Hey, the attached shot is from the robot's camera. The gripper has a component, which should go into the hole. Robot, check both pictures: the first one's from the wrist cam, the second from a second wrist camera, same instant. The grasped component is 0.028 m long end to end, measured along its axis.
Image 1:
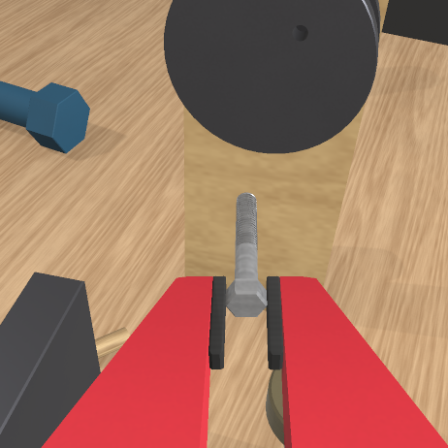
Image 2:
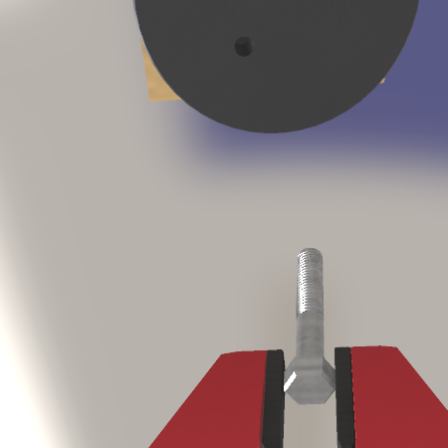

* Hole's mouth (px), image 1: (300, 33)
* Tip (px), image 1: (246, 200)
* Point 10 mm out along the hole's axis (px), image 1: (295, 47)
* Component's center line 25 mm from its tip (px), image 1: (246, 293)
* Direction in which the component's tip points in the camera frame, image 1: [0.01, -0.70, 0.71]
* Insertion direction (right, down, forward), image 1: [0.20, -0.69, 0.70]
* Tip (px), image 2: (310, 257)
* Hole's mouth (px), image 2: (244, 46)
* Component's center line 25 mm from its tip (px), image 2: (309, 374)
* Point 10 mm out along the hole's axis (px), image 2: (249, 64)
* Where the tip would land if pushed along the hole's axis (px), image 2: (245, 46)
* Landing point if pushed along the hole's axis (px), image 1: (299, 33)

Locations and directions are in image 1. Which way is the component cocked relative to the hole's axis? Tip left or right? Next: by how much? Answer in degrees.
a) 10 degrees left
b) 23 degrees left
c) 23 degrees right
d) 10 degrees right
a

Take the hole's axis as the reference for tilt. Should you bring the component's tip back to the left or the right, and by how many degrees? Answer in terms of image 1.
The right, 10°

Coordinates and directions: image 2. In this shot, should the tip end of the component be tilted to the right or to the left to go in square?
It should be tilted to the left.
